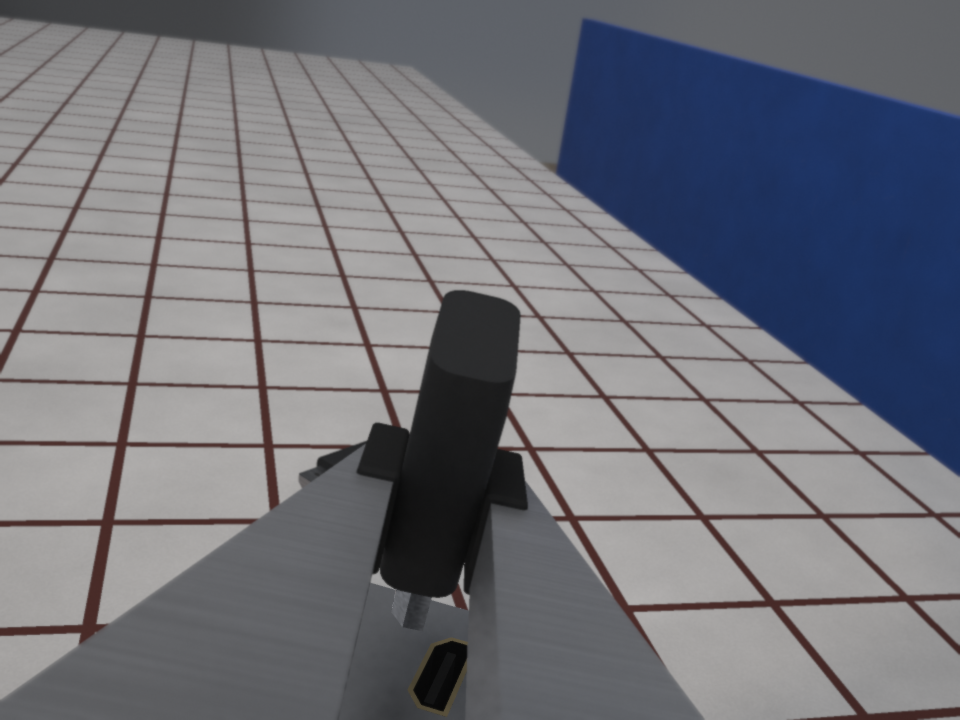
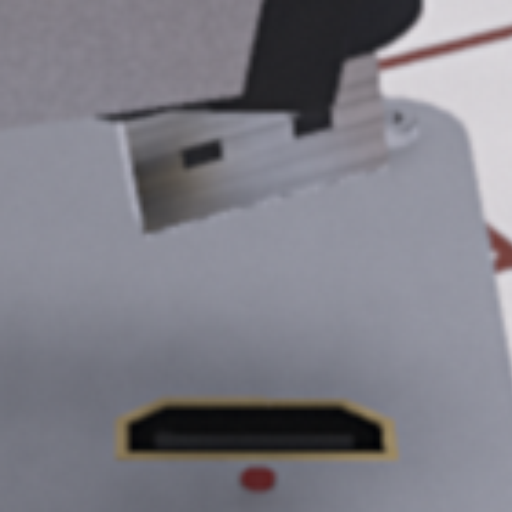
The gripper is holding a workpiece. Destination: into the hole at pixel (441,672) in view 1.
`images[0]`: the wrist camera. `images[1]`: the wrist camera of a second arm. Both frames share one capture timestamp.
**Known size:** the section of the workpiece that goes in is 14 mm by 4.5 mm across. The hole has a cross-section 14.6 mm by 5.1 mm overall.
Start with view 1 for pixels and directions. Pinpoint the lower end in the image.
(412, 589)

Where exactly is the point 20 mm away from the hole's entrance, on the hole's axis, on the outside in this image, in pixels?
(460, 552)

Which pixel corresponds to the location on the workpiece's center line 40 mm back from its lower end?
(474, 348)

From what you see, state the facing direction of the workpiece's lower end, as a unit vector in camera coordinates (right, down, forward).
[-0.21, 0.81, 0.54]

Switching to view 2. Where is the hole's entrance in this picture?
(254, 429)

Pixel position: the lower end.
(256, 182)

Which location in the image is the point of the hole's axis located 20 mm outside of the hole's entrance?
(270, 100)

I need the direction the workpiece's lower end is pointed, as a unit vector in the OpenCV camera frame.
[0.17, 0.63, 0.76]

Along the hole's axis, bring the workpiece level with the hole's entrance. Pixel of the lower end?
(248, 375)

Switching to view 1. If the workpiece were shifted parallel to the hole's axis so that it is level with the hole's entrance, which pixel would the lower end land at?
(402, 662)

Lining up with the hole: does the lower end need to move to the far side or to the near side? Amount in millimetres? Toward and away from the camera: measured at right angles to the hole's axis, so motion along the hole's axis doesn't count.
near side, 1.0 mm

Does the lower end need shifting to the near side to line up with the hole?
yes

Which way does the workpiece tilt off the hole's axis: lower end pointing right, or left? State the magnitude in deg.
left, 5°

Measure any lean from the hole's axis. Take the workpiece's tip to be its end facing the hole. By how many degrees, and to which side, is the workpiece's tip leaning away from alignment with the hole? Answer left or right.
5 degrees, left

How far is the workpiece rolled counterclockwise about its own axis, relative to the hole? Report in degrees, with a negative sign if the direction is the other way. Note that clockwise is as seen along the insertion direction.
+13

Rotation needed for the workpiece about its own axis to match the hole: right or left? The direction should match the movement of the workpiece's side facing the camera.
left

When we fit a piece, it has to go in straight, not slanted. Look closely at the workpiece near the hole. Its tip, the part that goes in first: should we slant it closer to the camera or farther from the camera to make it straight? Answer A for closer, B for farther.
A

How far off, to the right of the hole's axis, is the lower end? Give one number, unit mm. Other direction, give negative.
-5.6

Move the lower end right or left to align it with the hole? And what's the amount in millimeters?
right, 5.6 mm

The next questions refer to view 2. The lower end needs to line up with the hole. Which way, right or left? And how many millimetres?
right, 0.5 mm

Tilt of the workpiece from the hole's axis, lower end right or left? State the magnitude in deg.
right, 9°

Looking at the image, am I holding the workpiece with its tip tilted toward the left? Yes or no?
No
